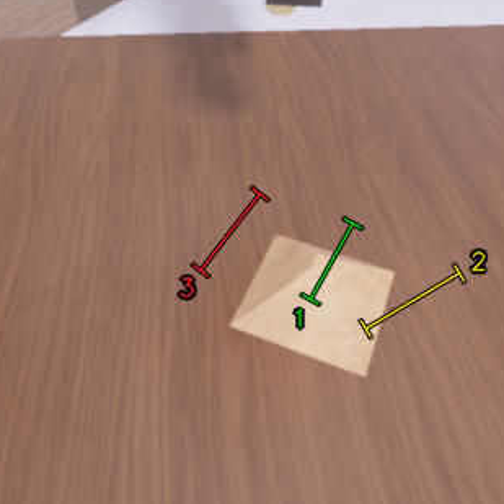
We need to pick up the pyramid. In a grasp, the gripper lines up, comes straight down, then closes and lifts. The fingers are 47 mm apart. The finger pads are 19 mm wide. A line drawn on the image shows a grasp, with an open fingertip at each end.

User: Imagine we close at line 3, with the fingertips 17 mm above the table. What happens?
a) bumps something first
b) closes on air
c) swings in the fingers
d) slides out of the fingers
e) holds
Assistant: b
